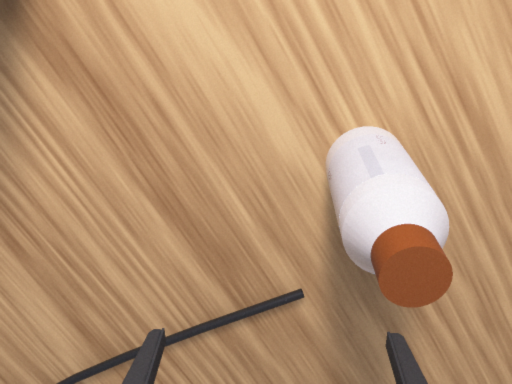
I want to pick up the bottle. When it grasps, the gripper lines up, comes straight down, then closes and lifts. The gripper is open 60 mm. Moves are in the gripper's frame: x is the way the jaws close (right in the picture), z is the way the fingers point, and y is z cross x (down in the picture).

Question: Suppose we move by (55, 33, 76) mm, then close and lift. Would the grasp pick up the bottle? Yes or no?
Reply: No

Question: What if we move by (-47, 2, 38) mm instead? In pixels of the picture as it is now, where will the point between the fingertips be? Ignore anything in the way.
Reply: (140, 263)

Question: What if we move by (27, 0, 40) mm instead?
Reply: (353, 258)

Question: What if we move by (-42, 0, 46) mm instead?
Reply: (159, 247)

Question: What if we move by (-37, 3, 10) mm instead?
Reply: (150, 320)

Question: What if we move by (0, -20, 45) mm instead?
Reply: (275, 198)

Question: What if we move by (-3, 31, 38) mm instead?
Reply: (267, 332)

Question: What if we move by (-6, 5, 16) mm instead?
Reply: (253, 314)
